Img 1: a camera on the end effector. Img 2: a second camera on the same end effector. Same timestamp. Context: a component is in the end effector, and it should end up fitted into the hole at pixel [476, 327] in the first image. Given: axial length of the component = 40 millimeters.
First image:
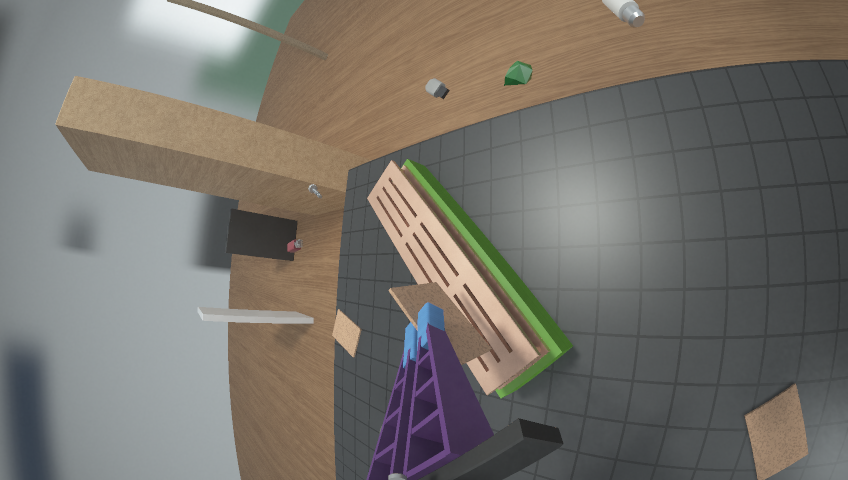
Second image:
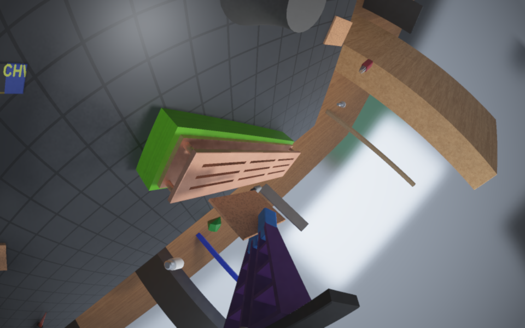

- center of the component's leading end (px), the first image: [462, 315]
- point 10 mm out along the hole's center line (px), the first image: [467, 328]
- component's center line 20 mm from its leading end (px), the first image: [441, 321]
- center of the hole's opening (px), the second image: [220, 174]
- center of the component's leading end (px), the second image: [233, 194]
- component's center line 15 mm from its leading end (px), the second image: [245, 207]
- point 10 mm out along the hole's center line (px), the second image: [228, 182]
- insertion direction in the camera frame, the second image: [-0.69, -0.64, 0.33]
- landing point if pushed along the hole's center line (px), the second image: [220, 180]
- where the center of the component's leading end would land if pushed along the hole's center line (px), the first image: [478, 313]
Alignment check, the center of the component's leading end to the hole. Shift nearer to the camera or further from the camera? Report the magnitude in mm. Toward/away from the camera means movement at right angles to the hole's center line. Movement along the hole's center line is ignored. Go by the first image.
3 mm further
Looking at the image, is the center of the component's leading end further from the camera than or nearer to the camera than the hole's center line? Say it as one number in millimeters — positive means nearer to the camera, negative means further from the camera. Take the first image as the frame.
3
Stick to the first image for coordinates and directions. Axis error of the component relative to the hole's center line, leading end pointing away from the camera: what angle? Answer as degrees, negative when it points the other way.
0
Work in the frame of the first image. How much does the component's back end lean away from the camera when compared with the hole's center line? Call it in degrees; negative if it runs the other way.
0
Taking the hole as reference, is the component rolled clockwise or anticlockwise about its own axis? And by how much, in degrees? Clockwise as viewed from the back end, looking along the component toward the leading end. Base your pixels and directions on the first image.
3° anticlockwise
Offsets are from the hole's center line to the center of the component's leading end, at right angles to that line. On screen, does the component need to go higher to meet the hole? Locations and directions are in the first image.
No
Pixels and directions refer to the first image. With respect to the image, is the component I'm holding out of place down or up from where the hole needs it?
up
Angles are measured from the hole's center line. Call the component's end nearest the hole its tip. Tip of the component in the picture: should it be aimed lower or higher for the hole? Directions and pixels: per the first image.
lower
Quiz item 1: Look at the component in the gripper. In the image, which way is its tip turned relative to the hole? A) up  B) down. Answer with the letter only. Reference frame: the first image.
A
